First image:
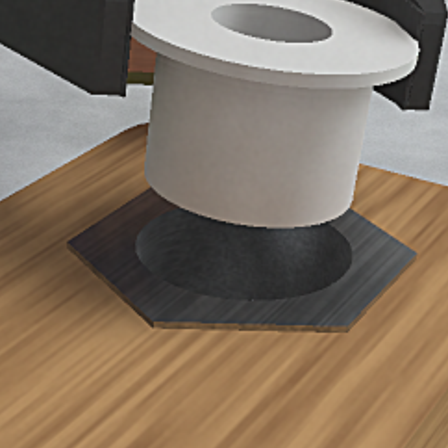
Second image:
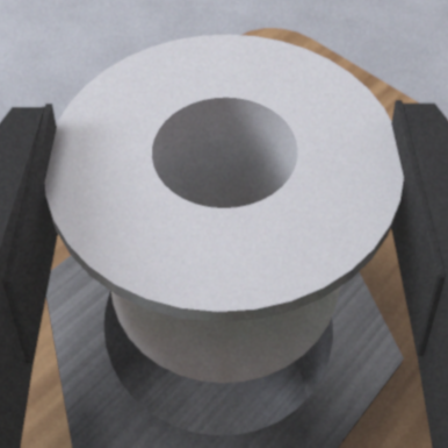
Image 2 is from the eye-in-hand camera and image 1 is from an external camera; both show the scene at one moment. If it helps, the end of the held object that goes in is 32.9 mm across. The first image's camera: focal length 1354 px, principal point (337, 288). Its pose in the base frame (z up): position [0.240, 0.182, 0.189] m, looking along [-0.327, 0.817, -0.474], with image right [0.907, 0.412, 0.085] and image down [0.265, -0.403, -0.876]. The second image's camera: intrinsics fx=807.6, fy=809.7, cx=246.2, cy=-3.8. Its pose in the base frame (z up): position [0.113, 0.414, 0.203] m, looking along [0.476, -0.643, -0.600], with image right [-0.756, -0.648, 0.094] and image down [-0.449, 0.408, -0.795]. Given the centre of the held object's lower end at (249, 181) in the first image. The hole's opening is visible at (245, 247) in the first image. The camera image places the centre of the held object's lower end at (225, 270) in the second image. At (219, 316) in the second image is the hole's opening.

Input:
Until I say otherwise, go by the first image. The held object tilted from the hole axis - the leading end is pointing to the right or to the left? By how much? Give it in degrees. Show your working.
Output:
Leading end at (249, 181)
20 mm back along its center line: (266, 59)
If it were straight, that would be at (256, 59)
The difference has a component of 10.5 px to the right
At about 6.67 px/mm, that's 10.5 / 6.67 = 1.6 mm
Its top leans asin(1.6 / 20) = 5° that way, so its leading end points to the left
=> Left, 5°

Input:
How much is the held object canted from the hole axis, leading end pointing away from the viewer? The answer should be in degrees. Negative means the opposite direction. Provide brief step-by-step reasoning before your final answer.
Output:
Leading end at (249, 181)
20 mm back along its center line: (266, 59)
If it were straight, that would be at (256, 59)
The difference has a component of 1.1 px away from the viewer
At about 2.21 px/mm, that's 1.1 / 2.21 = 0.5 mm
Its top leans asin(0.5 / 20) = 1° that way, so its leading end points toward the viewer
=> -1
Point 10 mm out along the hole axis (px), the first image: (248, 190)
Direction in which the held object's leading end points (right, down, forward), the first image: [-0.16, 0.88, 0.45]
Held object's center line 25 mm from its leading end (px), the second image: (224, 152)
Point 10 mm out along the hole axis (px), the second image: (224, 278)
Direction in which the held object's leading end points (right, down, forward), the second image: [-0.01, 0.80, 0.61]
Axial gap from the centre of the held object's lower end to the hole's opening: 11.6 mm
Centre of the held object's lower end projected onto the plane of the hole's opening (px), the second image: (219, 315)
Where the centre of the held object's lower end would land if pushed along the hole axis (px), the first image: (245, 248)
